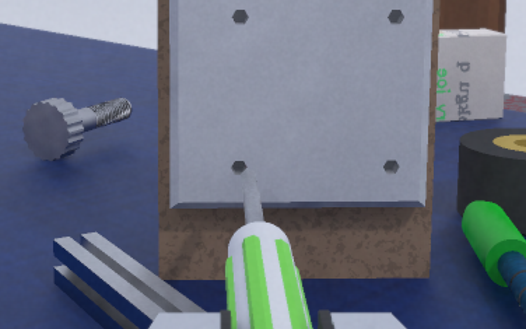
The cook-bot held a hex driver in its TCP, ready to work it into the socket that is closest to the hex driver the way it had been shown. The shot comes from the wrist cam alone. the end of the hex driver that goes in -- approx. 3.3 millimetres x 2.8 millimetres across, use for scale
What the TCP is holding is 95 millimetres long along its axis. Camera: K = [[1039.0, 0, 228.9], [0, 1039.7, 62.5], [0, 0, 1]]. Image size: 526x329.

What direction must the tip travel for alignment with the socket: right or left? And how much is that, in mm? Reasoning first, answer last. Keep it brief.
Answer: Tip at [248, 175], socket at [239, 167]
Gap along the axis ≈ 6.6 mm
Pushed straight in, it lands at [246, 167]
Its miss has a component of 7.2 px right
Scale that way ≈ 4.76 px/mm
Offset = 7.2 / 4.76 = 1.5 mm
=> left, 1.5 mm
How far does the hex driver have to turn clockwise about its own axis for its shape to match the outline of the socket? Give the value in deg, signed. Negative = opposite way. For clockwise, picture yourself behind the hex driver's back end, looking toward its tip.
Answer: -16
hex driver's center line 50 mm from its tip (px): [261, 265]
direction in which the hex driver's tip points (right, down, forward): [-0.02, -0.17, 0.98]
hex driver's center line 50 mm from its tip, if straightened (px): [266, 261]
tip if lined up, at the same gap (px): [240, 176]
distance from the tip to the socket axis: 1.5 mm
